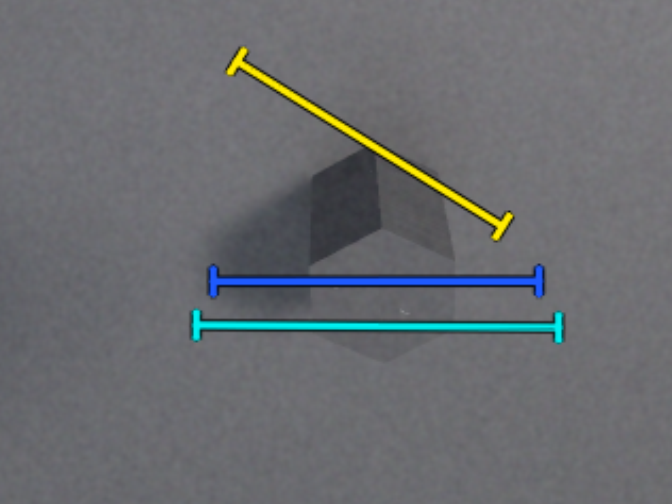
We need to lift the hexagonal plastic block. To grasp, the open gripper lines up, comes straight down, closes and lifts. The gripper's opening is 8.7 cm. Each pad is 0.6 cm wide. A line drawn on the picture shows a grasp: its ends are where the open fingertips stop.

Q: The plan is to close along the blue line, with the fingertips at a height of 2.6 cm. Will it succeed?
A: Yes
